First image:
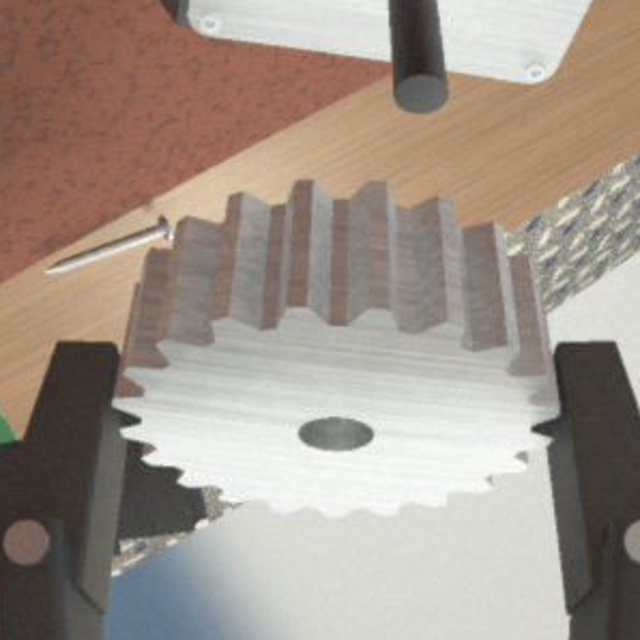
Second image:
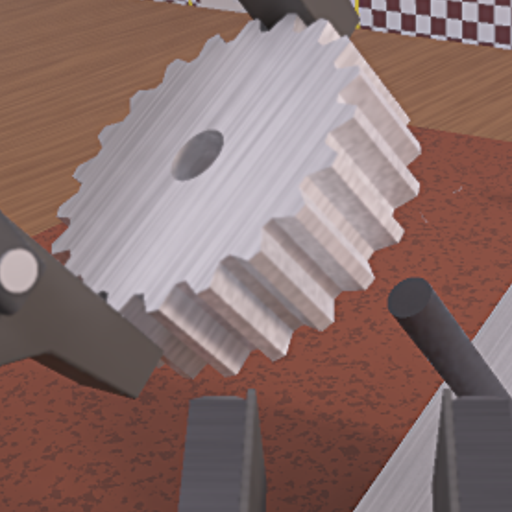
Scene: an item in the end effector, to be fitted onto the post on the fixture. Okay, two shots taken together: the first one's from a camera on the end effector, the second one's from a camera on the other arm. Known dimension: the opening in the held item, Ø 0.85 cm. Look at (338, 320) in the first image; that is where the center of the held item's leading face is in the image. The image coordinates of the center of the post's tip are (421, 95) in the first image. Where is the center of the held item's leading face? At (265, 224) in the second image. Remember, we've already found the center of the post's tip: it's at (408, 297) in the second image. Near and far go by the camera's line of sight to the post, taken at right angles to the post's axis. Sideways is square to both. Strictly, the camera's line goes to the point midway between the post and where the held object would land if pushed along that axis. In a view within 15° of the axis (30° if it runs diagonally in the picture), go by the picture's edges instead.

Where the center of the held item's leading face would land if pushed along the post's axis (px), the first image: (338, 96)
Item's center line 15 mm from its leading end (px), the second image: (199, 157)
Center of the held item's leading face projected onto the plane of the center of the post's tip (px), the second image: (379, 359)
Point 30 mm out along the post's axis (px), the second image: (325, 186)
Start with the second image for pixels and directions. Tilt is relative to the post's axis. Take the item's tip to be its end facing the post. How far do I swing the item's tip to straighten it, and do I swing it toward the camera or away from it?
4°, away from the camera
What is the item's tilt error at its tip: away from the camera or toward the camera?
The tip is off by 4° toward the camera.
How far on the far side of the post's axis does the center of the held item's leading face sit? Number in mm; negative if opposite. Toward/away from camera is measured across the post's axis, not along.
-7
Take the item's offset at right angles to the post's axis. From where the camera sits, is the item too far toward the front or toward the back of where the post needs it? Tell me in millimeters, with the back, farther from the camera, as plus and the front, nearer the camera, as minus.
-7 mm
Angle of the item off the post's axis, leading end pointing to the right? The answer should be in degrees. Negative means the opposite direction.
4
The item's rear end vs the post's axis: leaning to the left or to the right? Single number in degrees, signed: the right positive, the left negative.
-4
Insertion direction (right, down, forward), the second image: [0.45, 0.56, 0.69]
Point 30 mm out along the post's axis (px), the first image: (435, 268)
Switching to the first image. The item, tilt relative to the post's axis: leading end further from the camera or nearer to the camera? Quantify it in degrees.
Further, 5°
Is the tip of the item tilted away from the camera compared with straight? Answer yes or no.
yes
